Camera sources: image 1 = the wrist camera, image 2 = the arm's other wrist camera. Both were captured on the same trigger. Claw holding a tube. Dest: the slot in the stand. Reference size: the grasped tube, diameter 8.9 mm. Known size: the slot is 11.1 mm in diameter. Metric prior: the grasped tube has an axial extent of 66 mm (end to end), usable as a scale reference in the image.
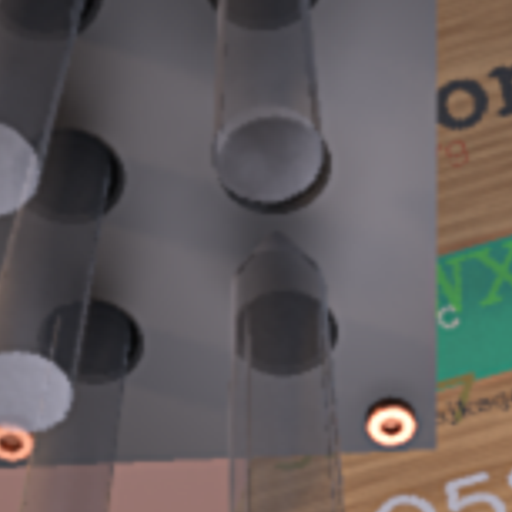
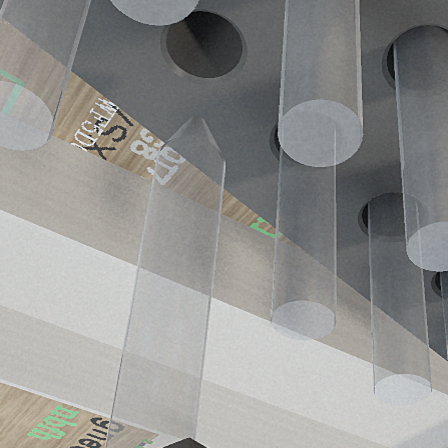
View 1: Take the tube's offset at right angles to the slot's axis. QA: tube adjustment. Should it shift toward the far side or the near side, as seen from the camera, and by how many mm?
Far side, 0.7 mm
